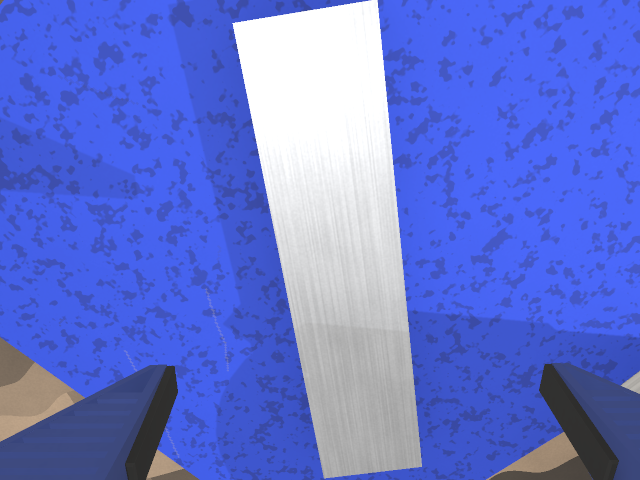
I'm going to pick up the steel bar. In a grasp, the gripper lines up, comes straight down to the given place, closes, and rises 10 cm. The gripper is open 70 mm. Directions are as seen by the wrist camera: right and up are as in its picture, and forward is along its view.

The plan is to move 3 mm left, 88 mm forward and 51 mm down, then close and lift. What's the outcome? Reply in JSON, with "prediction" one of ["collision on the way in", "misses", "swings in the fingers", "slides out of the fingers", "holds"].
{"prediction": "swings in the fingers"}

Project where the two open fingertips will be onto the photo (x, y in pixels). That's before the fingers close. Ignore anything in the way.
(236, 451) and (427, 450)

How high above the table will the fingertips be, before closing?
9 mm
